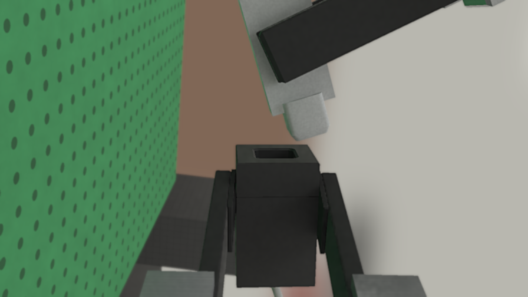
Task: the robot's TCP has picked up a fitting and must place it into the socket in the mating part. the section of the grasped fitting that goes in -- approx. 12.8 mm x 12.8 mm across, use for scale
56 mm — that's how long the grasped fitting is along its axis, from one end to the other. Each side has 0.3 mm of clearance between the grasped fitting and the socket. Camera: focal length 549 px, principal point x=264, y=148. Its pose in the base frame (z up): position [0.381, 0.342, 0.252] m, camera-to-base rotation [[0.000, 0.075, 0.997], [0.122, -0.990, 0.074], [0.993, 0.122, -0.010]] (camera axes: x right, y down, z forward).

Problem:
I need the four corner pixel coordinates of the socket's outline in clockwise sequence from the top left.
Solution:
x=254, y=148, x=292, y=148, x=297, y=157, x=256, y=157
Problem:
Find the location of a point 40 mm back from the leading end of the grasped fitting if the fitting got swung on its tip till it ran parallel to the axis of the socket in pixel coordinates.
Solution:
x=314, y=5
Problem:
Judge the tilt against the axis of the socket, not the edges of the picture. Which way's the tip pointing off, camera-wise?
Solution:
Away from the camera.
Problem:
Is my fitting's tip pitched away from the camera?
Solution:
Yes.
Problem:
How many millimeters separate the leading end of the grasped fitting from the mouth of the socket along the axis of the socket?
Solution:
7.8 mm
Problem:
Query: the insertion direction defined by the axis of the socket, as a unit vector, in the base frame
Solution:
[0.30, -0.95, 0.10]
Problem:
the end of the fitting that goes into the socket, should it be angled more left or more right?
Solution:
left
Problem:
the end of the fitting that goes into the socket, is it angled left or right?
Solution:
right
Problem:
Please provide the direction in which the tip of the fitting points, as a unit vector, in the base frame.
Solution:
[0.35, -0.86, 0.38]
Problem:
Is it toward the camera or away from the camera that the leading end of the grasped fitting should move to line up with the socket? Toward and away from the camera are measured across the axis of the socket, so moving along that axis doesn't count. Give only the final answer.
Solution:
away
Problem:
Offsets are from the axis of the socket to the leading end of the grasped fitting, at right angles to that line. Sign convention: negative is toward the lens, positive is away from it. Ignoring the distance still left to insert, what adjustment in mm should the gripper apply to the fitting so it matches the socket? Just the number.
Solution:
3.6
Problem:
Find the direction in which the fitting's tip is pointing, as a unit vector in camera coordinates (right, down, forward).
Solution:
[0.27, 0.92, 0.28]
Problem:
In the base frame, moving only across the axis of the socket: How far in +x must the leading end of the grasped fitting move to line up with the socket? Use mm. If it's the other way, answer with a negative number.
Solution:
3.9
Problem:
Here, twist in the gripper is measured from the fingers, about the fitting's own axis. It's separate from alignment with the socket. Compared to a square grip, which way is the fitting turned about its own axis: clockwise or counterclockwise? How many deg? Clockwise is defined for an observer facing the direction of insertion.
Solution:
clockwise, 1°
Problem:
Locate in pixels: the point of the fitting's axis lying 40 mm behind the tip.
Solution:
x=276, y=11
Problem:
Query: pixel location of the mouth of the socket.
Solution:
x=275, y=152
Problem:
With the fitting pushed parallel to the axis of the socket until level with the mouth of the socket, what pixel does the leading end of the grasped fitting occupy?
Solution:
x=308, y=156
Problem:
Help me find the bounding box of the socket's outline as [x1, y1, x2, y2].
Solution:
[254, 148, 297, 157]
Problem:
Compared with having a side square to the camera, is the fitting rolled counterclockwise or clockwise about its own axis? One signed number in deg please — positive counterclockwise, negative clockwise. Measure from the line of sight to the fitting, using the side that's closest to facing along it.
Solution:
6
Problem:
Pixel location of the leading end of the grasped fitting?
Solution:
x=309, y=133
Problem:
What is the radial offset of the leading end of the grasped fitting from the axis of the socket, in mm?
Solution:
11.7 mm
